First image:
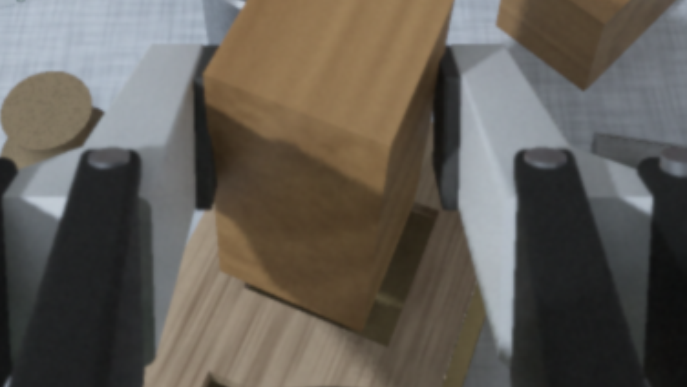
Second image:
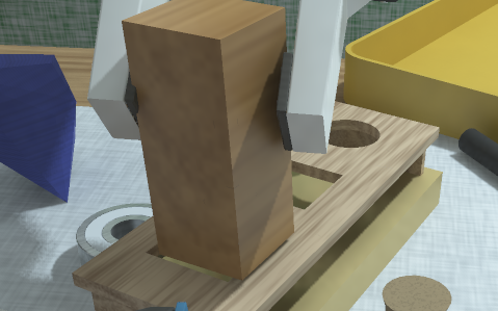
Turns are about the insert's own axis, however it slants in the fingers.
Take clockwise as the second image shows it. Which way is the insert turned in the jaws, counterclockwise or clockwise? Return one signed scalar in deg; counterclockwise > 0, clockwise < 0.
-23
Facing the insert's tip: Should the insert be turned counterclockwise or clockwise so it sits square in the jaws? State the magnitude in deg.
clockwise, 23 degrees
